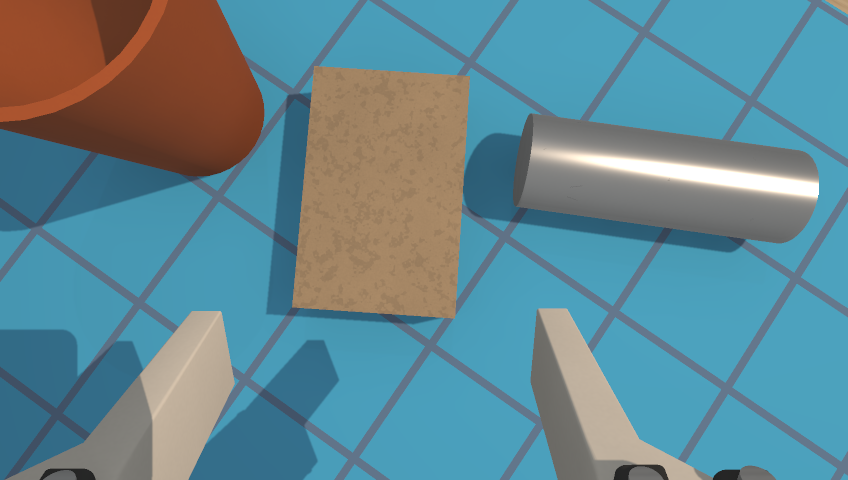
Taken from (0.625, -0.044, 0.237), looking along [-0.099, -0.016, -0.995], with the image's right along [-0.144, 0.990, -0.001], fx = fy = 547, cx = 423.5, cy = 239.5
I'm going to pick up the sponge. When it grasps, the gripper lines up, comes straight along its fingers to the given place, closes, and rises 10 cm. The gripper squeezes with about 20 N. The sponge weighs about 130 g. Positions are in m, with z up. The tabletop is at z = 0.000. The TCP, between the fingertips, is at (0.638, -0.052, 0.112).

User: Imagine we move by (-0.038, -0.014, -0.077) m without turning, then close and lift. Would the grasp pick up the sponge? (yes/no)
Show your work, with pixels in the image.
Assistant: Open fingertips: (284, 220) and (468, 218)
Their height above the table: 0.035 m
Way in: clear.
Between the pads: nothing. They close 0.003 m short of it.
Answer: no
